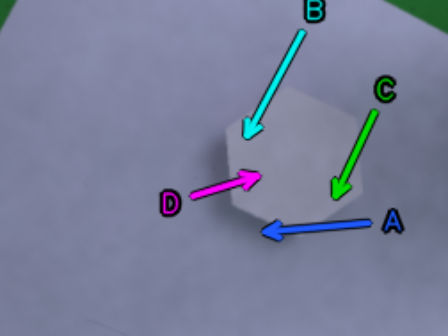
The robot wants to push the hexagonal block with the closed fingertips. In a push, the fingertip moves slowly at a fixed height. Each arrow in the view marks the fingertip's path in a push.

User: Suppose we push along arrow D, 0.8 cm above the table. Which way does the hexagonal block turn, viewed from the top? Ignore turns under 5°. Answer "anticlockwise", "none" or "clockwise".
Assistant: none
